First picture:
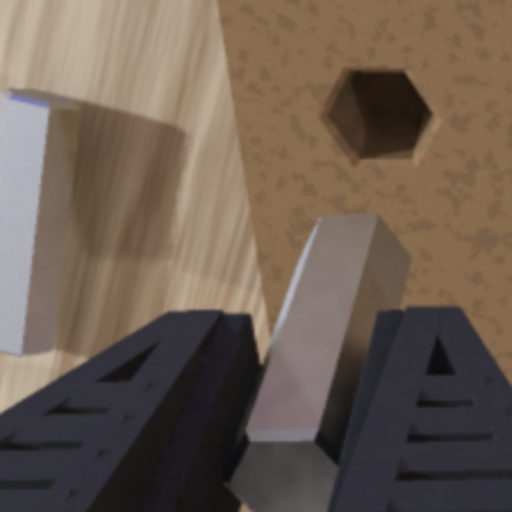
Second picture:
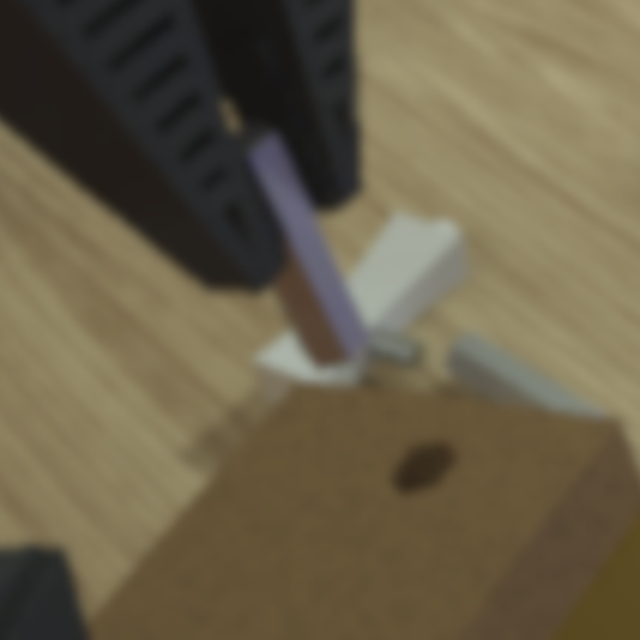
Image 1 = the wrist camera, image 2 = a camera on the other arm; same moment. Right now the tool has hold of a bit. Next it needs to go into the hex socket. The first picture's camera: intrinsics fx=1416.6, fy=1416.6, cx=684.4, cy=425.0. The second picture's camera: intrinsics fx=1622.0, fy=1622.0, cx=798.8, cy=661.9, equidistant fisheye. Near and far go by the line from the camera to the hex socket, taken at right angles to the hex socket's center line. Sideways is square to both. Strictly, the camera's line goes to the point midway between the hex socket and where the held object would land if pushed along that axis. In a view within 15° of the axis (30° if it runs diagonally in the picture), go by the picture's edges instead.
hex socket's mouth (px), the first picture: (380, 118)
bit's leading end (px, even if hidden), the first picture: (357, 254)
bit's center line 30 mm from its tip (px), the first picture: (290, 481)
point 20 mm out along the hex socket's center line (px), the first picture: (348, 221)
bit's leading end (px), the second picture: (339, 350)
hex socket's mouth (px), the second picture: (419, 466)
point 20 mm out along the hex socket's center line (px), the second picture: (357, 342)
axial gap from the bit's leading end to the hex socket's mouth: 18.4 mm
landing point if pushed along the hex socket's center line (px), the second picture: (396, 463)
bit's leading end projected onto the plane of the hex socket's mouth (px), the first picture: (385, 157)
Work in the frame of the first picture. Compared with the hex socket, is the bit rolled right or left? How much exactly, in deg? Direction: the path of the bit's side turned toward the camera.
left, 2°
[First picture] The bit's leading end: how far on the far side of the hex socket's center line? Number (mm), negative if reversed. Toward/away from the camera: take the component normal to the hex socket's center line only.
+3.5
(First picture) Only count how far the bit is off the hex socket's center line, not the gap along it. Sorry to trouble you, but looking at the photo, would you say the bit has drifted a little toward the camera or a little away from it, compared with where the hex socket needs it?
away
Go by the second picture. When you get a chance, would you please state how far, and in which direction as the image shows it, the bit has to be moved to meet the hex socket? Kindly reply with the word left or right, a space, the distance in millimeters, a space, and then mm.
right 2.4 mm
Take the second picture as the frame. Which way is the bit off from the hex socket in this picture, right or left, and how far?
Left, 2.4 mm
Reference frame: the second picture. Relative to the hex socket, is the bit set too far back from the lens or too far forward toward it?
Too far back from the lens, 2.9 mm.
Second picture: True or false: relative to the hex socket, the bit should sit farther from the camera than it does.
False
